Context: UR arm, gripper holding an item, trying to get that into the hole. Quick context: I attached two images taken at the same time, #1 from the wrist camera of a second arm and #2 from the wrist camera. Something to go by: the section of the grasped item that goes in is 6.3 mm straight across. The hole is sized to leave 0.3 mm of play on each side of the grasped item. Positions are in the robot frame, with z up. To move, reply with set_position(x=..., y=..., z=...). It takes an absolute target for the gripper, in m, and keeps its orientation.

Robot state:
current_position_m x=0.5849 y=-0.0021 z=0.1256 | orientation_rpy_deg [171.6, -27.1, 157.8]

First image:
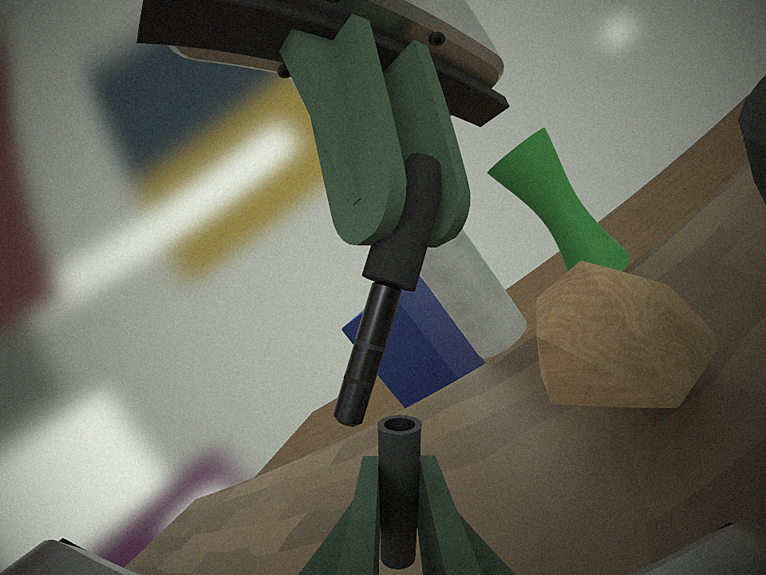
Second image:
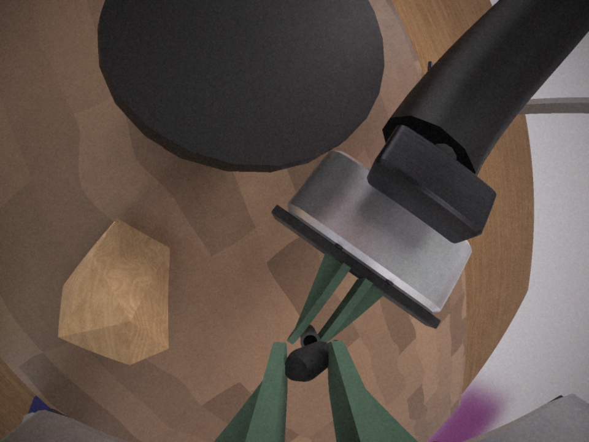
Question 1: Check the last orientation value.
[171.6, -27.1, 157.8]
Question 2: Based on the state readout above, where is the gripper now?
x=0.5849 y=-0.0021 z=0.1256
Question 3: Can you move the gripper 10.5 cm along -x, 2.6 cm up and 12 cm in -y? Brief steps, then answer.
Now at x=0.5849 y=-0.0021 z=0.1256
Move by x=-0.1050 y=-0.1200 z=0.0260
x: 0.5849 - 0.1050 = 0.4799
y: -0.0021 - 0.1200 = -0.1221
z: 0.1256 + 0.0260 = 0.1516
Answer: set_position(x=0.4799, y=-0.1221, z=0.1516)
